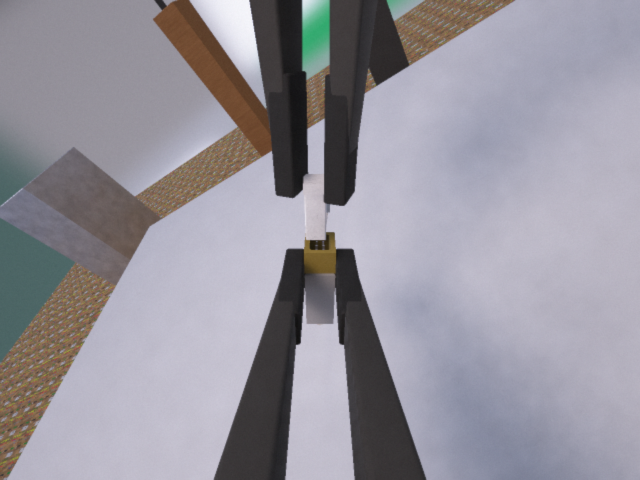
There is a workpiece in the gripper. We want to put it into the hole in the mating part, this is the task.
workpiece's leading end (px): (316, 232)
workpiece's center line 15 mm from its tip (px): (315, 202)
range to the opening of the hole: 13.2 cm
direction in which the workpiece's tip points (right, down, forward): [0.00, 0.78, 0.63]
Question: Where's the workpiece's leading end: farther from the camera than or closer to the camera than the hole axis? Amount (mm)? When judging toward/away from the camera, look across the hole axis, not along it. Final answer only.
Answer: 3.0 mm farther
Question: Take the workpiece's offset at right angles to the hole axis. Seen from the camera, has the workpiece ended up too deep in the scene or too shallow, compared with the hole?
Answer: Too deep
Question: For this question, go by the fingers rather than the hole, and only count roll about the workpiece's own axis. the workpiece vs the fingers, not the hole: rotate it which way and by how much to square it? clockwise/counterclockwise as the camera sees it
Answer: clockwise, 20.6°
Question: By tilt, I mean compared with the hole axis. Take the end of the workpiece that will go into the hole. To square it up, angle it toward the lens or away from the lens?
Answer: Toward the lens
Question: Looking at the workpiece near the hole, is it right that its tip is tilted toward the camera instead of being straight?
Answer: No
